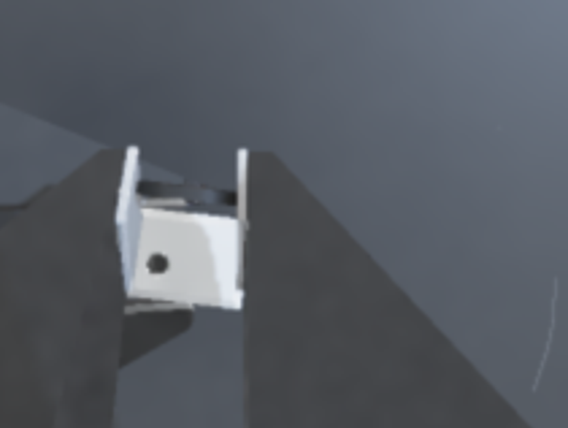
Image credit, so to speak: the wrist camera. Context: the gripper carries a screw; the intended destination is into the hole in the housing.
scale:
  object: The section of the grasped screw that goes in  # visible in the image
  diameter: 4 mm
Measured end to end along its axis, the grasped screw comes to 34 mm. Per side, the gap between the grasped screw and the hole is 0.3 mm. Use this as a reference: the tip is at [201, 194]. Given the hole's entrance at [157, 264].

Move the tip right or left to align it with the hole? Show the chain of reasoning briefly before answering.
Tip at [201, 194], hole at [157, 264]
Gap along the axis ≈ 7.1 mm
Pushed straight in, it lands at [203, 196]
Its miss has a component of 44.1 px right
Scale that way ≈ 4.75 px/mm
Offset = 44.1 / 4.75 = 9.3 mm
So: left
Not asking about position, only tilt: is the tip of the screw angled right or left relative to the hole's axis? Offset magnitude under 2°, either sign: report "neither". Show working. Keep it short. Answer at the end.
Tip at [201, 194]
30 mm back along its center line: [186, 192]
If it were straight, that would be at [194, 185]
The difference has a component of 8.2 px left
At about 6.01 px/mm, that's 8.2 / 6.01 = 1.4 mm
Its tail end leans asin(1.4 / 30) = 3° that way, so its tip points right
So: right
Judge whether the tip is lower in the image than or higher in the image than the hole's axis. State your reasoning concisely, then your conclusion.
Tip at [201, 194], hole at [157, 264]
Gap along the axis ≈ 7.1 mm
Pushed straight in, it lands at [203, 196]
Its miss has a component of 68.3 px up in the image
Scale that way ≈ 4.75 px/mm
Offset = 68.3 / 4.75 = 14.4 mm
So: higher
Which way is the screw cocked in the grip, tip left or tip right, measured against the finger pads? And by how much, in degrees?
right, 3°
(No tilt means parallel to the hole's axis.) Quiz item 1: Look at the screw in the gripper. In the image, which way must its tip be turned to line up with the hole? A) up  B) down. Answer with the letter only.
B
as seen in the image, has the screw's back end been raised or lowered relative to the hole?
it's been lowered.
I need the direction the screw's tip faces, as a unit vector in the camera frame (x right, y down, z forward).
[-0.05, 0.11, 0.99]
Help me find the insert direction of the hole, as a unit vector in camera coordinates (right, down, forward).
[-0.09, 0.15, 0.98]
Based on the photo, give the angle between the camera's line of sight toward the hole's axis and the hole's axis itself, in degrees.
6°
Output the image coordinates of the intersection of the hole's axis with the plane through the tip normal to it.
[153, 265]
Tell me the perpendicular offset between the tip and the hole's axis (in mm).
17.1 mm
